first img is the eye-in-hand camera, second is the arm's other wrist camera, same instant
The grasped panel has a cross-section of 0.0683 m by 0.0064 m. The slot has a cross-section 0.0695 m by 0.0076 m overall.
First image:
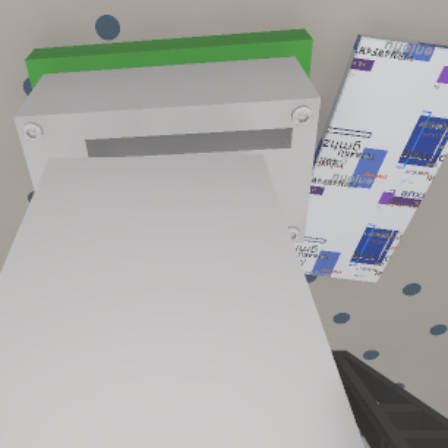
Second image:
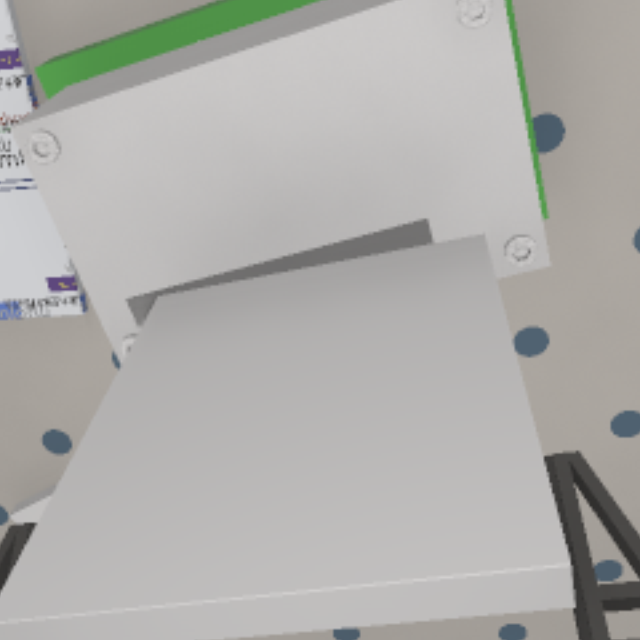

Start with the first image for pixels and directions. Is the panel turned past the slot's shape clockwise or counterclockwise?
clockwise
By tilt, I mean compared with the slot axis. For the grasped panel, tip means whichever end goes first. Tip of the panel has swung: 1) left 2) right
1
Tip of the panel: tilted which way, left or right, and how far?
2° to the left
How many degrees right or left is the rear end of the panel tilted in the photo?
2° right.
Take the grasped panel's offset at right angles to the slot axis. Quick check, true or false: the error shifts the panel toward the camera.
False
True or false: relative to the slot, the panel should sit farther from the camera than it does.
False
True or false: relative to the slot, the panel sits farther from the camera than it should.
True
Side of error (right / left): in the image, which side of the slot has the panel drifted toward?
Left
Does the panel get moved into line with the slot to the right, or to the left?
right
